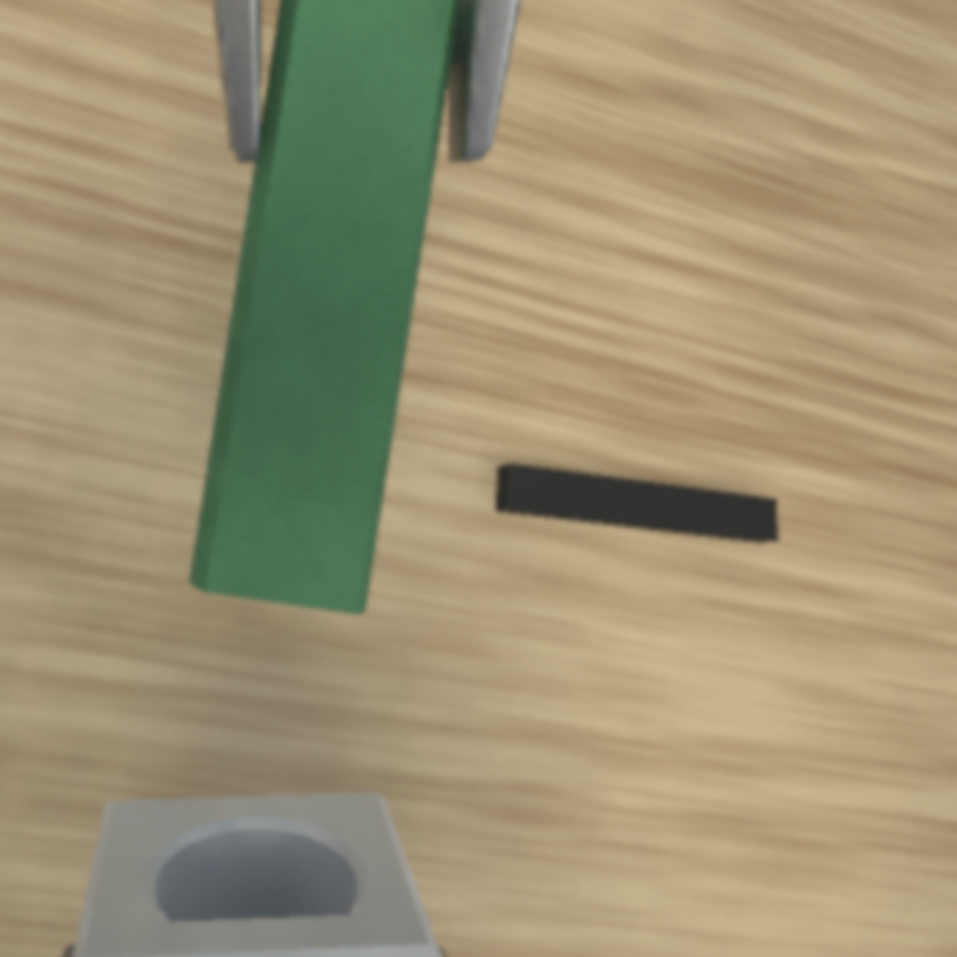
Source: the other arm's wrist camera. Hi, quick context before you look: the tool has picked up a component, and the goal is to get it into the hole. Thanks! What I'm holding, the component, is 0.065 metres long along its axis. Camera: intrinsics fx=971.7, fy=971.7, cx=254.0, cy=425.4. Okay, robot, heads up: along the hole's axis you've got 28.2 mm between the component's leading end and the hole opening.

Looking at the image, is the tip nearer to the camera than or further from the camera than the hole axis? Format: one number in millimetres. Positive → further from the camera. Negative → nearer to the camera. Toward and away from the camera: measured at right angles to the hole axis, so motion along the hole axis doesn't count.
6
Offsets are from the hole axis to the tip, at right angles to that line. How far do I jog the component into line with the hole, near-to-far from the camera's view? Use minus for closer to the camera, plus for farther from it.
-6 mm
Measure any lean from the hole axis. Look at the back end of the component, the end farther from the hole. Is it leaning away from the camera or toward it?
Away
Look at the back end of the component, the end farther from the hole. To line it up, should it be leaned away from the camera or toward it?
Toward it
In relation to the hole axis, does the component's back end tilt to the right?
Yes
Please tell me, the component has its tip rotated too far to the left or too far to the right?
Too far to the left.
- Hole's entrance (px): [256, 874]
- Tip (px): [277, 594]
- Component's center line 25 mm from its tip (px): [313, 363]
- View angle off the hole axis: 59°
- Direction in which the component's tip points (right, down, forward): [-0.16, 0.99, 0.00]
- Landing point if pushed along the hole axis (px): [278, 842]
